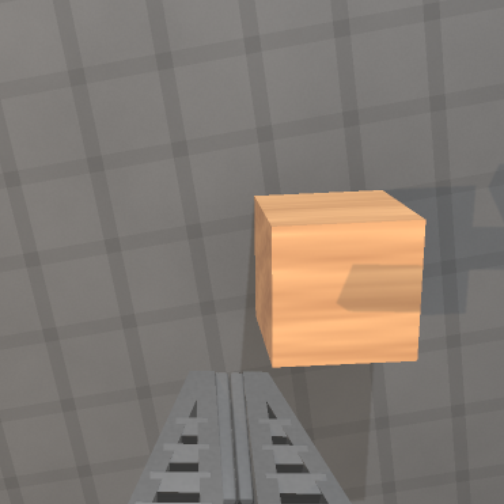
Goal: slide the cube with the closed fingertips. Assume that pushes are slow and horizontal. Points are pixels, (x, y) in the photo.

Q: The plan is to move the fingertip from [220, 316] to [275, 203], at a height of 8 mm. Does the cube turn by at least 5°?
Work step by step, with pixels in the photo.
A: In the photo, it goes mostly up.
The center of mass is at [330, 273]. Projected to the push's height, it's at [321, 260].
The push's line passes left of the center of mass.
Pushing up, left of the center of mass, turns it clockwise.
Answer: Yes.
